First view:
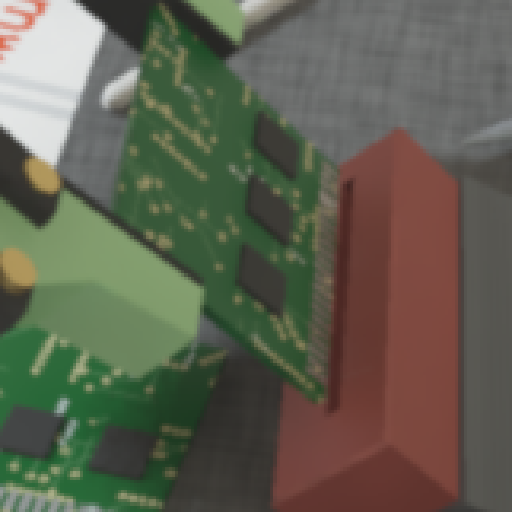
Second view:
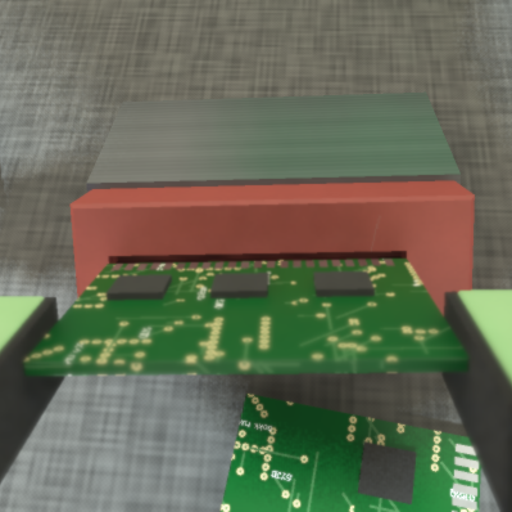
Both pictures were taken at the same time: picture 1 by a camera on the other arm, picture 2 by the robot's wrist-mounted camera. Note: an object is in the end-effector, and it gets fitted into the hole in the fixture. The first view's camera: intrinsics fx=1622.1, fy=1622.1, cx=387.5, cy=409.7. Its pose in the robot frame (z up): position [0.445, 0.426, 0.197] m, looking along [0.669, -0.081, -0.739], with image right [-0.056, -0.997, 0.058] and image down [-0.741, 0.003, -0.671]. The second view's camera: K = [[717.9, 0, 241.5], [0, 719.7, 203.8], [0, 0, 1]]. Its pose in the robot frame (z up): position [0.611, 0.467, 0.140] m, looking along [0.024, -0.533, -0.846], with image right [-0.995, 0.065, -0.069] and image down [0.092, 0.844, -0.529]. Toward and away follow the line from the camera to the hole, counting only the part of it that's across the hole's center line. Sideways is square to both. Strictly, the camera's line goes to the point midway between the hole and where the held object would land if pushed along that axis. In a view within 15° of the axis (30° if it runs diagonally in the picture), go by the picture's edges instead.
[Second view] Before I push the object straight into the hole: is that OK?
Yes. It's lined up and straight, so slide it straight in.
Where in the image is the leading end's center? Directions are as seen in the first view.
(329, 280)
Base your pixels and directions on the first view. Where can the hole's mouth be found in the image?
(340, 288)
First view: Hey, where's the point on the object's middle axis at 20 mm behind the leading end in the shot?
(231, 196)
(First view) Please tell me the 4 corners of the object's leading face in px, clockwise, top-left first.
(332, 177), (340, 172), (326, 398), (317, 403)
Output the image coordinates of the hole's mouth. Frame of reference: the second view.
(255, 260)
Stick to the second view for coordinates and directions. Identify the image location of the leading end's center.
(255, 265)
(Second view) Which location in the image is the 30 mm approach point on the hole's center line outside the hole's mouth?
(244, 329)
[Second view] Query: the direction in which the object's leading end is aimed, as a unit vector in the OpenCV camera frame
[0.05, -0.19, 0.98]
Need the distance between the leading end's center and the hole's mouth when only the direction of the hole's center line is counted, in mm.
2.2
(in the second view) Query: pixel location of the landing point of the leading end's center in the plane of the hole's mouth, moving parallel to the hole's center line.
(256, 261)
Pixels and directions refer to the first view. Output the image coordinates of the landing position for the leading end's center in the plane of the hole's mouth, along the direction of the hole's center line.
(340, 289)
